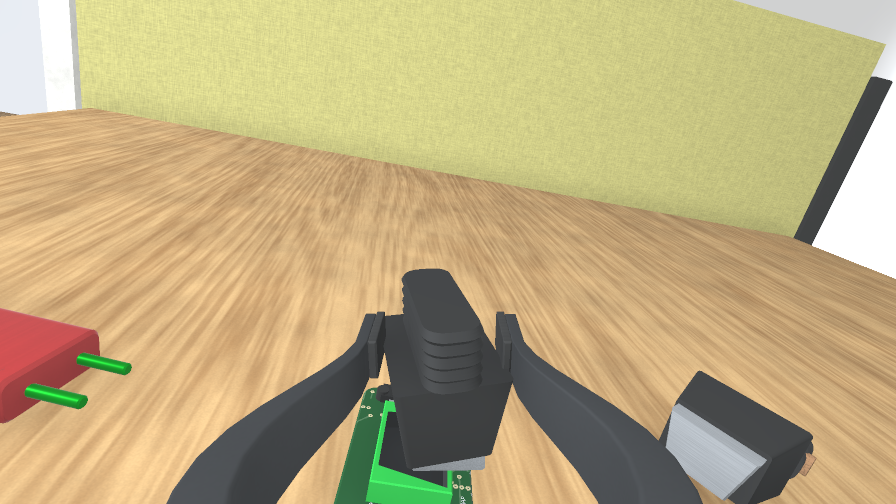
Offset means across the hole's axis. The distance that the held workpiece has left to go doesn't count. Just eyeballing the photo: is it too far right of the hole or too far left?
It's too far right.

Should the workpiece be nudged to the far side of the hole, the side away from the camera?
Yes

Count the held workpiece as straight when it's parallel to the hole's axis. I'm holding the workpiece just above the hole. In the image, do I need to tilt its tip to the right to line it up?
No

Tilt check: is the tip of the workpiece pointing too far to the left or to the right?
right

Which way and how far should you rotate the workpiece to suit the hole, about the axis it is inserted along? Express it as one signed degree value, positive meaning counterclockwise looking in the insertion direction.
-12.9°
